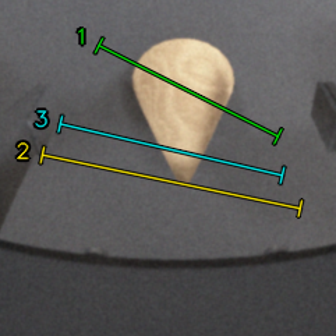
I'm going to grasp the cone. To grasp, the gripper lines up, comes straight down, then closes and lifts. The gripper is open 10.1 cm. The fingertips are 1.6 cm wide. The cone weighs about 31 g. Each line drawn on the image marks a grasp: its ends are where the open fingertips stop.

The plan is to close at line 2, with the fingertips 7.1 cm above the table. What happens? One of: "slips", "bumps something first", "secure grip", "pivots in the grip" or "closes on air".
closes on air
